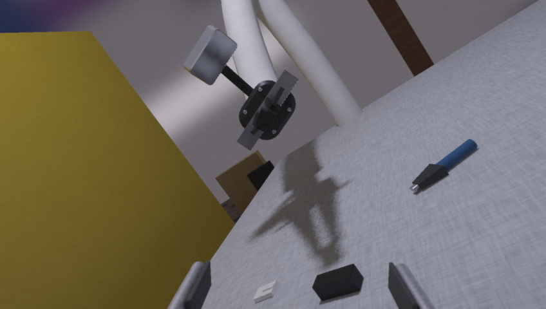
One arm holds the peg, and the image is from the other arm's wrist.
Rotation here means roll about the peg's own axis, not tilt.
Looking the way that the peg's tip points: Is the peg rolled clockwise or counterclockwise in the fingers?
Clockwise
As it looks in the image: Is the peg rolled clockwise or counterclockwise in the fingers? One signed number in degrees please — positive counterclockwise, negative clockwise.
15.0
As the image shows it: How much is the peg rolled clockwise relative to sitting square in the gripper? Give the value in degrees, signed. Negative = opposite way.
-15.0
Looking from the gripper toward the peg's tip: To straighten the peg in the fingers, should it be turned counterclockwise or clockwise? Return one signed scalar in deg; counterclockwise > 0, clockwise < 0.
15.0
